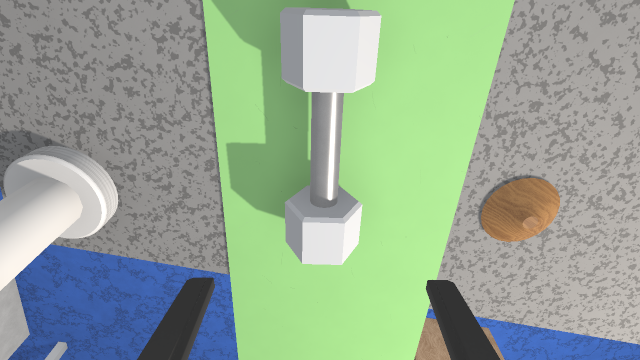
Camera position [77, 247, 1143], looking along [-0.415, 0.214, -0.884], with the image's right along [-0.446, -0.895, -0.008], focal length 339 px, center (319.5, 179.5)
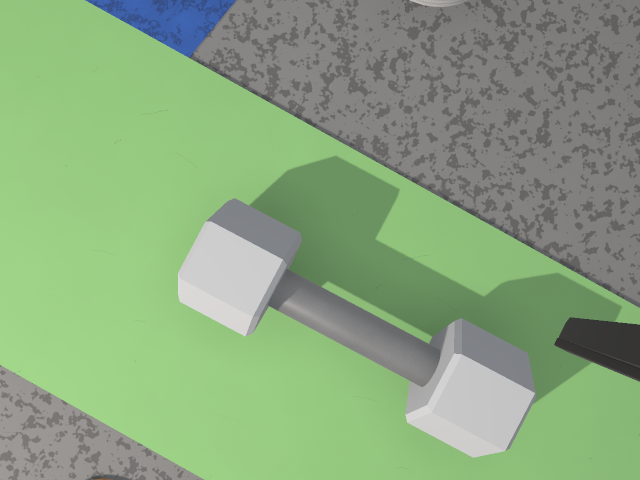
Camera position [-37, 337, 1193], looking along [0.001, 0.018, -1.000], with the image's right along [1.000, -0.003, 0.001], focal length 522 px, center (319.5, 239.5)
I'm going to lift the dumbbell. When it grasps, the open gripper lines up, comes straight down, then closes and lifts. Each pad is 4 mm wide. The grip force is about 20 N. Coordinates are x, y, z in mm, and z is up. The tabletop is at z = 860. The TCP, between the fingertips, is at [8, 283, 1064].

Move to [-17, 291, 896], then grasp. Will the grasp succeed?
No

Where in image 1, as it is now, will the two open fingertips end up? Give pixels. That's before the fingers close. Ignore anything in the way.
[284, 149] and [368, 149]
